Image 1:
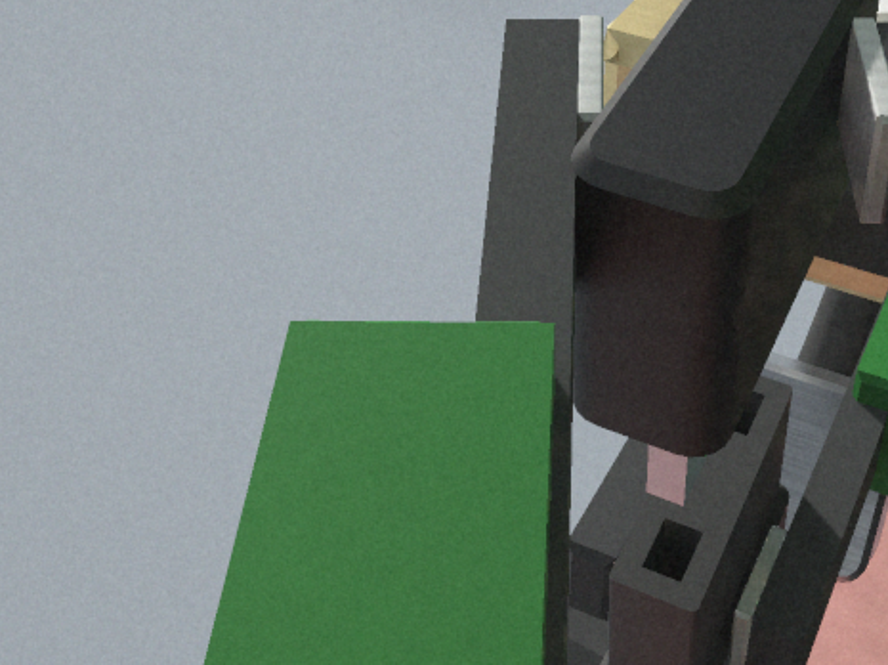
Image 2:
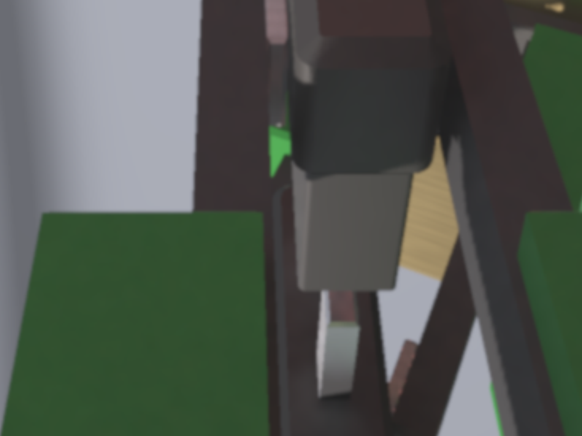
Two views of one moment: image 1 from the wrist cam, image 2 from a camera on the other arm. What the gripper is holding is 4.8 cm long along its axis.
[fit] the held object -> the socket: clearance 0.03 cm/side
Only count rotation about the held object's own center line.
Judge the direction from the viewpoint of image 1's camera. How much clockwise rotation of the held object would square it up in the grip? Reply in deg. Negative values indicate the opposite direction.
-24
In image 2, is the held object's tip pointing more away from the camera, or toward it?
toward
